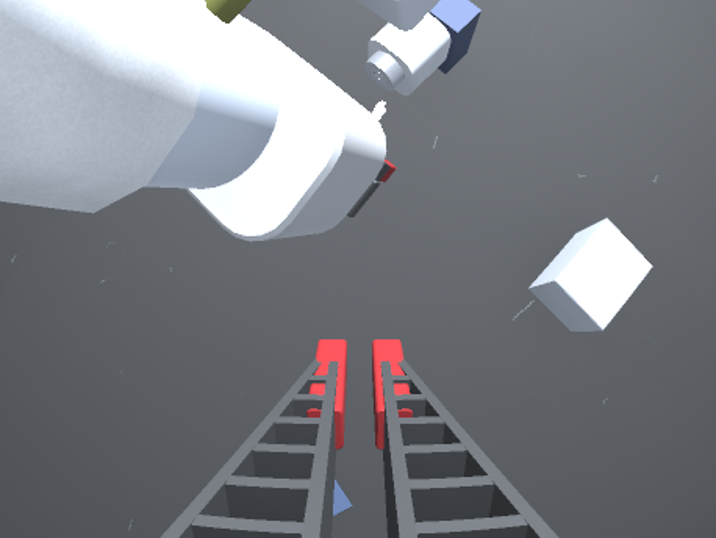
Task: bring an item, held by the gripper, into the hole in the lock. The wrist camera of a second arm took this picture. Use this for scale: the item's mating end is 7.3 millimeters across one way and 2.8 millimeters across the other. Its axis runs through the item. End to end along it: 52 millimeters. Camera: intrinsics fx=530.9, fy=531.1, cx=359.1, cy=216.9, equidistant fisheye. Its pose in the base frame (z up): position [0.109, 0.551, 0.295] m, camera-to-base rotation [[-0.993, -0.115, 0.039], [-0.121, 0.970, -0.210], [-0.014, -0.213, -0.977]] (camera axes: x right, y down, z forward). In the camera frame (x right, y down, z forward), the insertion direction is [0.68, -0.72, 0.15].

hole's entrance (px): (378, 76)
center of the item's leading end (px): (384, 102)
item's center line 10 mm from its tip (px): (377, 115)
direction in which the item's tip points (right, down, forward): [0.41, -0.89, 0.19]
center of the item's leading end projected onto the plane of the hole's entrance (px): (395, 91)
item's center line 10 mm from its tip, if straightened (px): (373, 113)
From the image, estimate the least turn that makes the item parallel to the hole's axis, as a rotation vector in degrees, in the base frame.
[0, 0, -19]
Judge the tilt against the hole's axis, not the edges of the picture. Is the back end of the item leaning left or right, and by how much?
Right, 18°
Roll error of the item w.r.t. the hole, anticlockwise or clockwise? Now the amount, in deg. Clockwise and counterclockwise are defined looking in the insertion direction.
Can't tell exactly from this view: probably between 23° clockwise and 39° anticlockwise. I'd look again from closer, or from another side.
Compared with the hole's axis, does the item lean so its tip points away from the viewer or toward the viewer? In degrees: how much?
Can't tell exactly from this view: somewhere between 3° toward and 32° away. I'd look again from closer, or from another side.
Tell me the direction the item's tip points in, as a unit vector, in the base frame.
[-0.30, -0.95, 0.00]
